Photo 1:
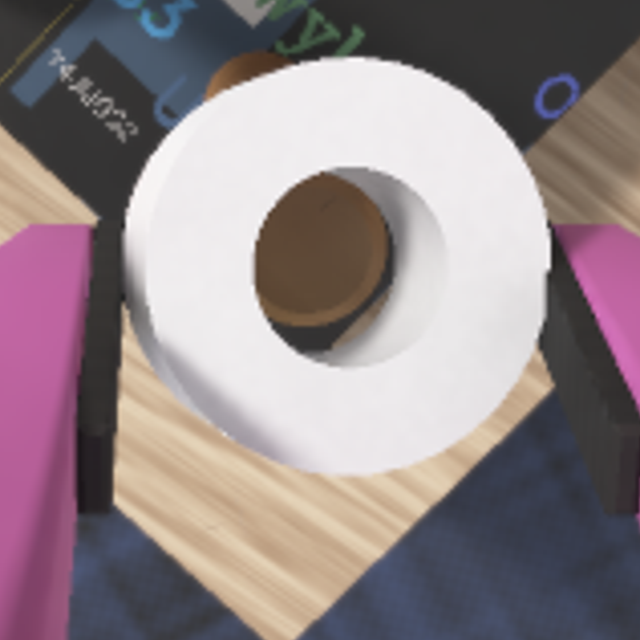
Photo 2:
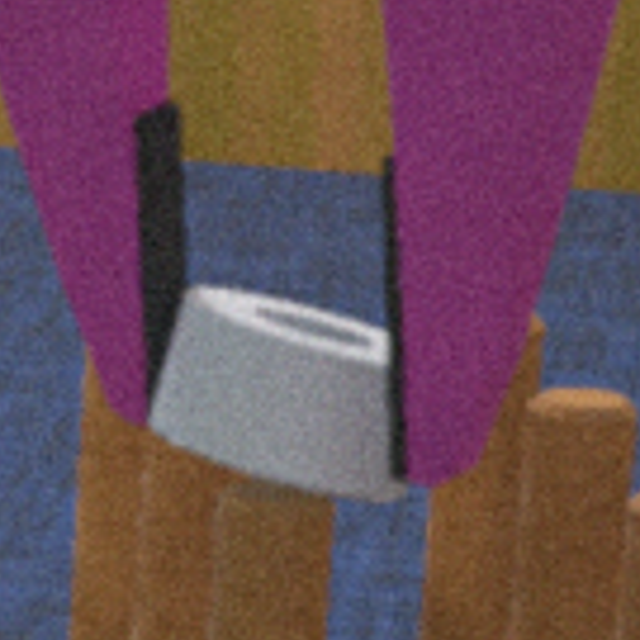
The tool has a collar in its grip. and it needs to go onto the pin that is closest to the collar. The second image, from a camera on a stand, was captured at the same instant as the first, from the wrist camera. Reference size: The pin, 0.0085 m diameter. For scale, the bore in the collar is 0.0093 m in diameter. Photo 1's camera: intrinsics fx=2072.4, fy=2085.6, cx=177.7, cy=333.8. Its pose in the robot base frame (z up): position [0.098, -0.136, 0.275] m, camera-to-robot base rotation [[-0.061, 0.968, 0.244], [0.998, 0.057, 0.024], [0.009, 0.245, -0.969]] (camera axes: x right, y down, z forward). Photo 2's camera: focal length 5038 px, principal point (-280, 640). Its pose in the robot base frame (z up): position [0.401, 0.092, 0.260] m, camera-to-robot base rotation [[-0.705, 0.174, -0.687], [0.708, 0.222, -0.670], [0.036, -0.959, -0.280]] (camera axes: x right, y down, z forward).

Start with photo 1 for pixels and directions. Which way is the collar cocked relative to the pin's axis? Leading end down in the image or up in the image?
Down

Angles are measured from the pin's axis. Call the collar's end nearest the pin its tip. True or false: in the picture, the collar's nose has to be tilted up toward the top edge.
True

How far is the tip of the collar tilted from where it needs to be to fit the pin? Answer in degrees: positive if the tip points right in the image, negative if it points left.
-8°
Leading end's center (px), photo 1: (306, 262)
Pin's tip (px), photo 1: (307, 250)
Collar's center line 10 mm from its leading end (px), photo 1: (351, 267)
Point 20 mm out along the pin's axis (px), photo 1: (340, 347)
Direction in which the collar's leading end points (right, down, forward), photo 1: [-0.14, -0.06, 0.99]
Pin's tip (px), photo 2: (277, 490)
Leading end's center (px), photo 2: (276, 460)
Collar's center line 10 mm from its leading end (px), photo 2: (315, 328)
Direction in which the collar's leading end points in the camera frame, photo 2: [-0.26, 0.94, 0.22]
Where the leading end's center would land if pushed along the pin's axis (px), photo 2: (274, 490)
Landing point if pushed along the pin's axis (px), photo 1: (303, 252)

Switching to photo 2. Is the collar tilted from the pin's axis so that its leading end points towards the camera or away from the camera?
Towards

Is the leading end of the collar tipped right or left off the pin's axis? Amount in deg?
12 degrees left

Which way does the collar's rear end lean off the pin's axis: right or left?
Right

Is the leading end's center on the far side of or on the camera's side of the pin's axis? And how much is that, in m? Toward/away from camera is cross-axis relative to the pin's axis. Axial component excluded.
0.0000 m
